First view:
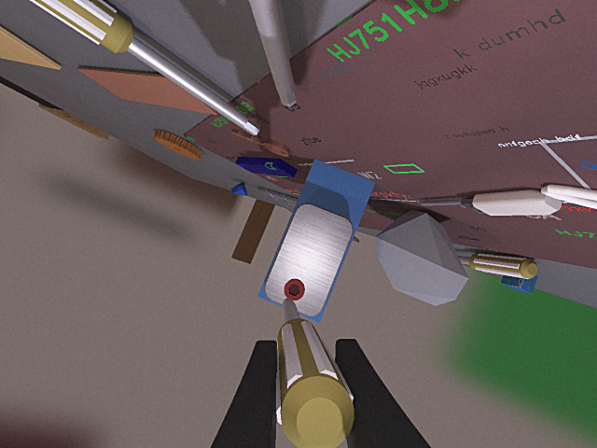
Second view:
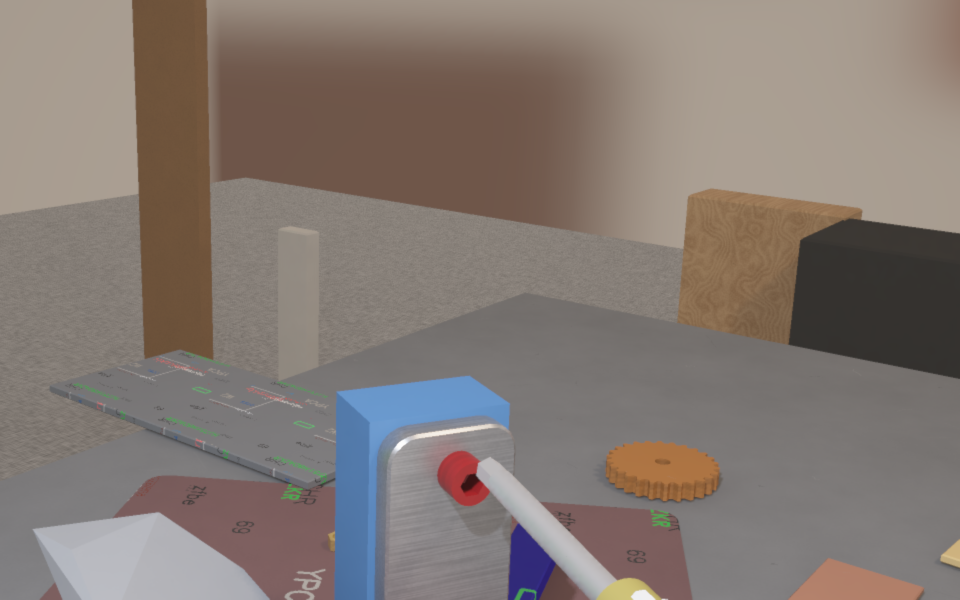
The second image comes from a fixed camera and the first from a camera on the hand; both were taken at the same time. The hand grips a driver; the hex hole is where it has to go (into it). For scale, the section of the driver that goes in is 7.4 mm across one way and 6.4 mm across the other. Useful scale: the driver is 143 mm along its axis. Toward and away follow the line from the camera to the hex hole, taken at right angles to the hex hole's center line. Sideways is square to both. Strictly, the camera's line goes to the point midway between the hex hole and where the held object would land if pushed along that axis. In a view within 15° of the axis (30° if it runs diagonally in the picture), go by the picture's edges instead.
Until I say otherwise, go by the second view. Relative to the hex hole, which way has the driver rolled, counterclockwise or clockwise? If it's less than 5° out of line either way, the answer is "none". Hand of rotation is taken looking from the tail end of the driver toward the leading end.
counterclockwise

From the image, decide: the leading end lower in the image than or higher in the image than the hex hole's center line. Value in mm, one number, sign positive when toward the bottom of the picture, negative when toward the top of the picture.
-6.1

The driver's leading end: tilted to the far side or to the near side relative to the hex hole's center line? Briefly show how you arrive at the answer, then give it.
Leading end at (487,468)
50 mm back along its center line: (562,546)
If it were straight, that would be at (580,545)
The difference has a component of 12.6 px to the near side
At about 3.2 px/mm, that's 12.6 / 3.2 = 3.9 mm
Its tail end leans asin(3.9 / 50) = 4° that way, so its leading end points to the far side
Answer: far side

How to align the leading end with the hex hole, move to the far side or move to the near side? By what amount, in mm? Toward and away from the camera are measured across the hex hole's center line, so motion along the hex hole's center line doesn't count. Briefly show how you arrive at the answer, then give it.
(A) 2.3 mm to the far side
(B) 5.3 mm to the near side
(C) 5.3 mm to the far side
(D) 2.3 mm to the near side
Leading end at (487,468), hex hole at (472,484)
Gap along the axis ≈ 8.1 mm
Pushed straight in, it lands at (474,458)
Its miss has a component of 15.3 px to the near side
Scale that way ≈ 2.89 px/mm
Offset = 15.3 / 2.89 = 5.3 mm
Answer: C
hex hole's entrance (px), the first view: (294,289)
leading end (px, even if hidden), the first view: (288,303)
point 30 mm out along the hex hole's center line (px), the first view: (292,294)
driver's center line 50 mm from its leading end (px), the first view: (292,321)
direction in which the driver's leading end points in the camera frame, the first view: [-0.06, 0.07, 1.00]
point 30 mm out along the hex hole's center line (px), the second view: (522,527)
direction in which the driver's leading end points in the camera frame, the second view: [-0.35, -0.25, 0.90]
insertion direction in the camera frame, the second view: [-0.45, -0.25, 0.86]
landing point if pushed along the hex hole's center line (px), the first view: (288,301)

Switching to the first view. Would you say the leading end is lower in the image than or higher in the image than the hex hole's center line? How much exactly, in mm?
lower, 7.3 mm

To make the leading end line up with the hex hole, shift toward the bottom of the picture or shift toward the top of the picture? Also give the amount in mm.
up, 7.3 mm
